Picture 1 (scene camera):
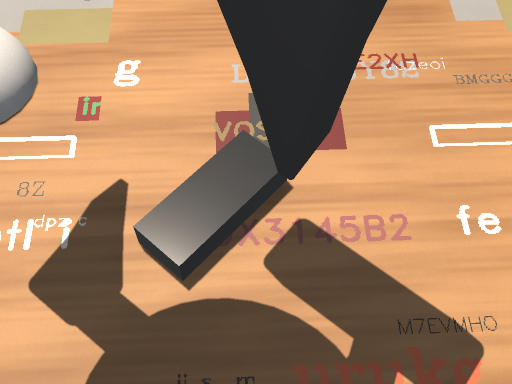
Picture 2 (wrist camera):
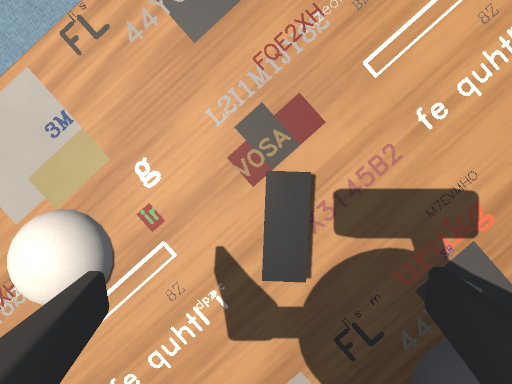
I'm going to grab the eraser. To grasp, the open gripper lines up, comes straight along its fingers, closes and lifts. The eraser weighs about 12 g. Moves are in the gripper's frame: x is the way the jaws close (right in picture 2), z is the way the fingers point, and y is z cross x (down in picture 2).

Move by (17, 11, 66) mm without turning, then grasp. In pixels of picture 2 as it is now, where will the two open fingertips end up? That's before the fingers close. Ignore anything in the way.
(198, 236) and (399, 233)

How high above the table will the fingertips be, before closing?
17 mm

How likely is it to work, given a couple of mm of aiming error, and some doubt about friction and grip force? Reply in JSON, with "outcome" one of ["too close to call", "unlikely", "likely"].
{"outcome": "unlikely"}
